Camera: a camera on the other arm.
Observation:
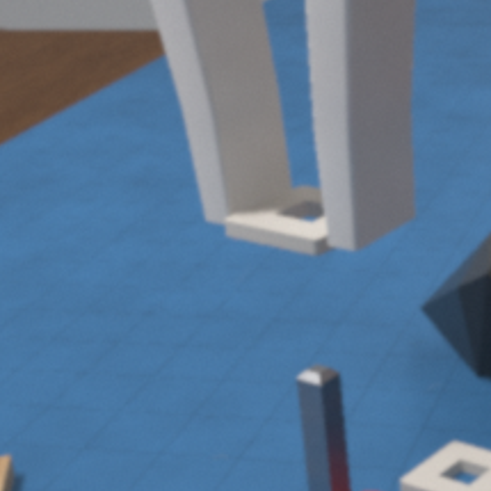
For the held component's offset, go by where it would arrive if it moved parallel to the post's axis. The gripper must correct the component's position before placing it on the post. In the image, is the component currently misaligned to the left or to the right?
To the right

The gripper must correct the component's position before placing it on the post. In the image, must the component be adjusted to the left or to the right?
To the left

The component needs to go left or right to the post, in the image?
Left
